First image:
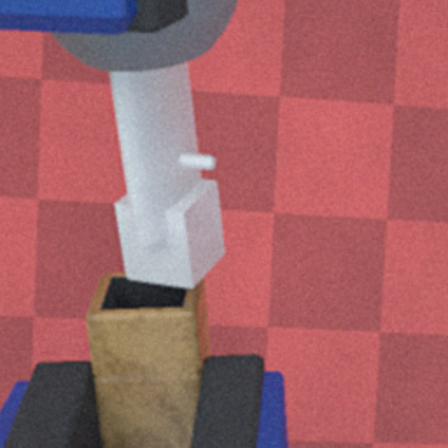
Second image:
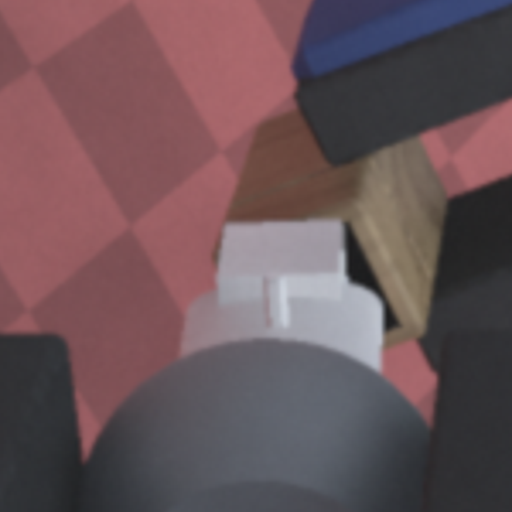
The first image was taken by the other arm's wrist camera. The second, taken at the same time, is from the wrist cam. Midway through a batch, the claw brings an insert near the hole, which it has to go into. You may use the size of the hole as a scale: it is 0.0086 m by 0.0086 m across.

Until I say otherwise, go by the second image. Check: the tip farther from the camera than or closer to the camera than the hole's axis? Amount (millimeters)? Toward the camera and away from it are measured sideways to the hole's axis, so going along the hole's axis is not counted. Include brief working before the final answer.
The second image: tip at [287, 271], hole at [318, 295]
The first image: tip at [176, 267], hole at [146, 291]
Let g be the gap along the axis, d the offset away from the second image's camera, and s the offset to the right in the second image
s ≈ -2.5 mm
In the second image it looks -1.1 mm out along the axis: 0.46 g + 0.89 d + 0.01 s = -1.1
In the first image it looks 2.3 mm out along the axis: 0.91 g + 0.3 d - 0.27 s = 2.3
Solving: g = 2.6 mm, d = -2.6 mm
=> closer, 2.6 mm

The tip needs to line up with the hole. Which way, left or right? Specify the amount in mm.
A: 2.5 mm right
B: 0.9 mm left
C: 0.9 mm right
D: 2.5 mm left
A

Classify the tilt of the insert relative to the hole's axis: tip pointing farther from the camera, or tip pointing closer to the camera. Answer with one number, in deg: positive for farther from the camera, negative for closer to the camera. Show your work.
If it were straight, the insert would be seen about 27° from end-on
It's seen about 25° from end-on
Its rear end leans 27 - 25 = 2° closer to the camera, so its tip points farther from the camera
=> 2

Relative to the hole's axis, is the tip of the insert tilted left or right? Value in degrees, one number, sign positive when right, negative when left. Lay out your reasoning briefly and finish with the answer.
Tip at [287, 271]
30 mm back along its center line: [268, 490]
If it were straight, that would be at [222, 498]
The difference has a component of 42.1 px right
At about 17.32 px/mm, that's 42.1 / 17.32 = 2.4 mm
Its rear end leans asin(2.4 / 30) = 5° that way, so its tip points left
=> -5

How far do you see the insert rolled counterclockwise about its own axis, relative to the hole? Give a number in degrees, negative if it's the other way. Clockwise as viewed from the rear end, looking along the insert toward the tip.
-22
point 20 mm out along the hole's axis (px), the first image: [126, 113]
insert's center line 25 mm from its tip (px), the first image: [146, 43]
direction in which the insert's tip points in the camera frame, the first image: [0.04, 0.85, 0.53]
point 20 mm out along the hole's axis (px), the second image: [282, 436]
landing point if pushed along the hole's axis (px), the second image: [292, 255]
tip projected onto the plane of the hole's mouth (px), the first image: [179, 289]
